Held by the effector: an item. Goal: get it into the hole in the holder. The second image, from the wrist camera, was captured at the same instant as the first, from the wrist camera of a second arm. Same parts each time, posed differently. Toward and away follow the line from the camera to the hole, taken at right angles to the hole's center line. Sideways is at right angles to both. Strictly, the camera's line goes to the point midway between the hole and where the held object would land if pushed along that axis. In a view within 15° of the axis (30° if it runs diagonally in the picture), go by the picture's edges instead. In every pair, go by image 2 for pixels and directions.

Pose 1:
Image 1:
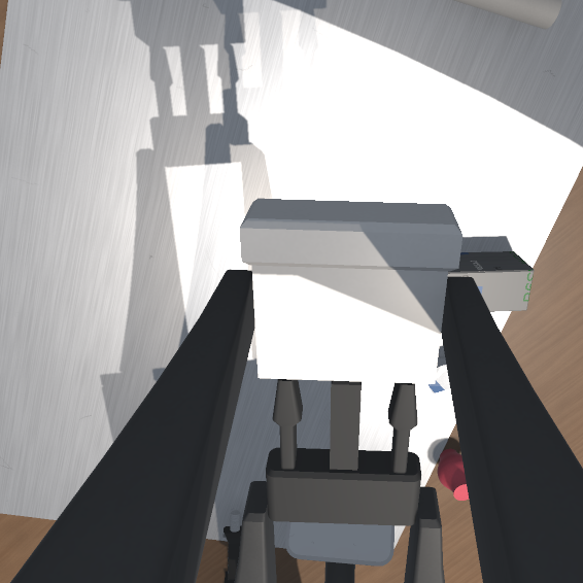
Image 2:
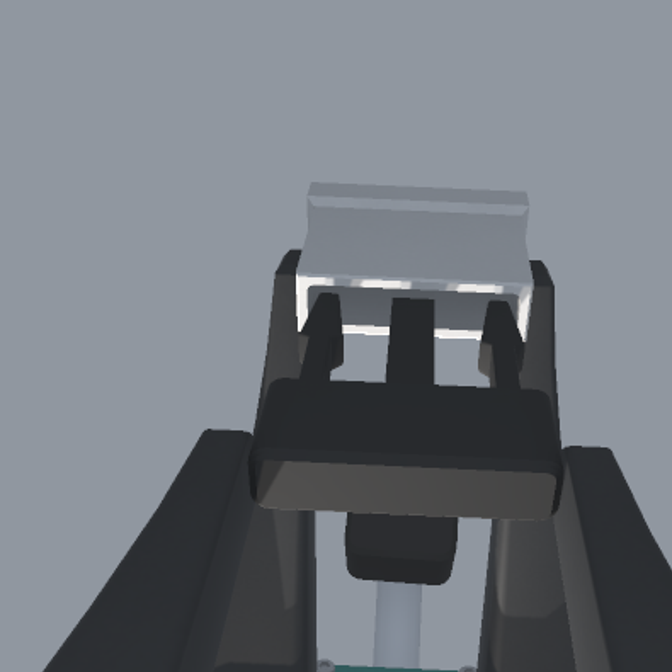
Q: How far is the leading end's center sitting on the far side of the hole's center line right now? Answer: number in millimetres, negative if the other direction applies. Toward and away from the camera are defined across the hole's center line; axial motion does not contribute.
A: 0.0
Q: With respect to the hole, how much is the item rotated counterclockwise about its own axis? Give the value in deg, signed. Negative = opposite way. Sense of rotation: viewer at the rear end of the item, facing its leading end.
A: 0
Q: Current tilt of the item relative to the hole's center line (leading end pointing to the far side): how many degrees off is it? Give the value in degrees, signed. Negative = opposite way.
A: 0
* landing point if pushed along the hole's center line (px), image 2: (413, 308)
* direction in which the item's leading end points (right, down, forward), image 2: [0.03, -0.57, 0.82]

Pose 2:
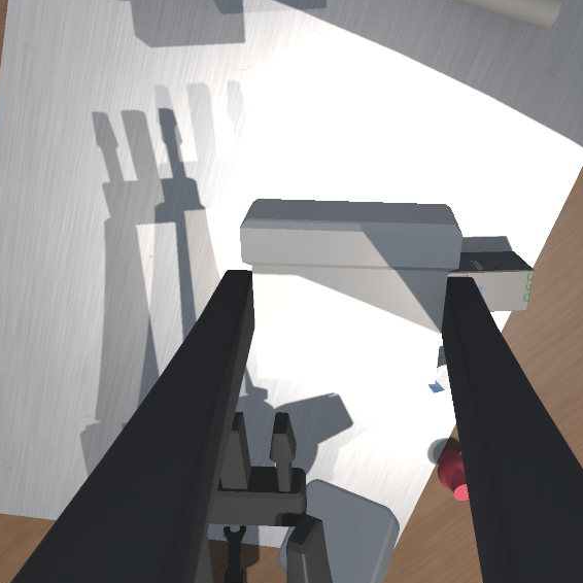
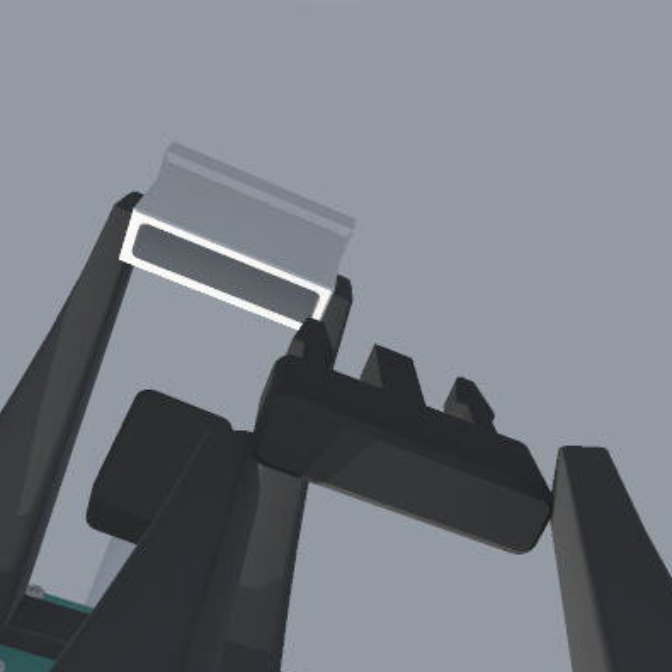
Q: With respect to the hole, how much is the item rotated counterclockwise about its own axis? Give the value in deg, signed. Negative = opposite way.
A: 0
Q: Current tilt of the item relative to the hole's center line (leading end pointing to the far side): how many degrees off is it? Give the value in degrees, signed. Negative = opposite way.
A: +11
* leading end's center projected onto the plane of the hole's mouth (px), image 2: (388, 309)
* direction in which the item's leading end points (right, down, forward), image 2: [-0.08, -0.36, 0.93]

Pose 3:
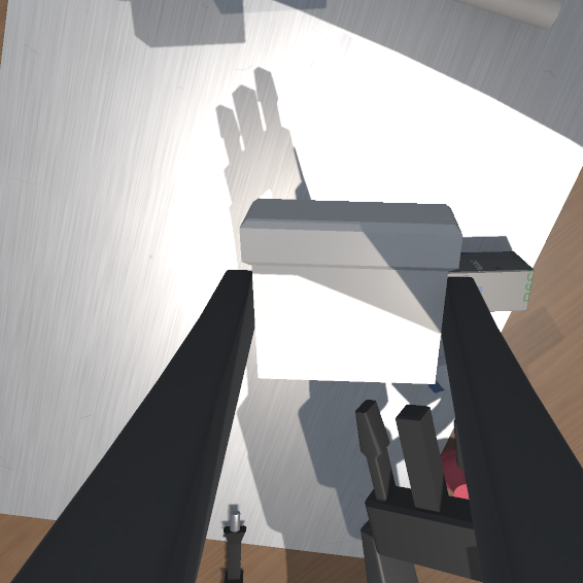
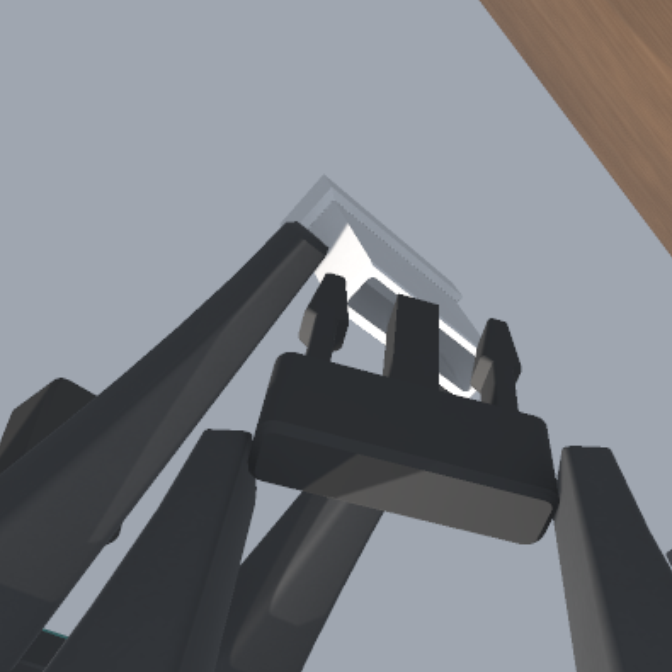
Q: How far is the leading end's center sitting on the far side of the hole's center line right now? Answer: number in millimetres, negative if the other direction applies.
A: -16.5
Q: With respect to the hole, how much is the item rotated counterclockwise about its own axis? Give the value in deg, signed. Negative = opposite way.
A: +29
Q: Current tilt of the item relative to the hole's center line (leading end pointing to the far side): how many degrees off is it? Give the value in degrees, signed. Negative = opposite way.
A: +10
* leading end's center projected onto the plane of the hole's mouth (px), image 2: (383, 267)
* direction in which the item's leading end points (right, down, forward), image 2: [0.03, -0.57, 0.82]
